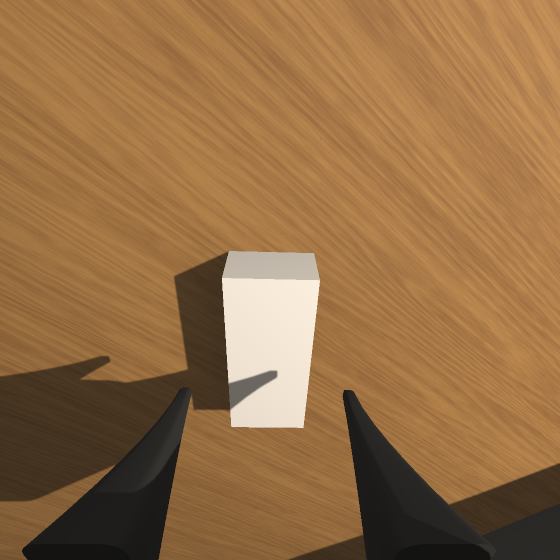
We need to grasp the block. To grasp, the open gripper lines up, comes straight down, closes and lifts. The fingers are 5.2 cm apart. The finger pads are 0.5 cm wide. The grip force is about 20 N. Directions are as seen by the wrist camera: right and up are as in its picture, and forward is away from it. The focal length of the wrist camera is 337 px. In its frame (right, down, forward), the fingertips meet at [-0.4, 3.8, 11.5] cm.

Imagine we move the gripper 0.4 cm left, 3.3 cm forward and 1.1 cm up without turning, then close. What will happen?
It's held firmly, and lifts cleanly.

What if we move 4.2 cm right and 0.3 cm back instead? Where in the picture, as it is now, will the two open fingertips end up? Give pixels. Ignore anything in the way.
[316, 393] and [470, 395]

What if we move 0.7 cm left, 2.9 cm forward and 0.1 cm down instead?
[191, 371] and [313, 373]

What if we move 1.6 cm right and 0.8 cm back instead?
[235, 399] and [398, 402]
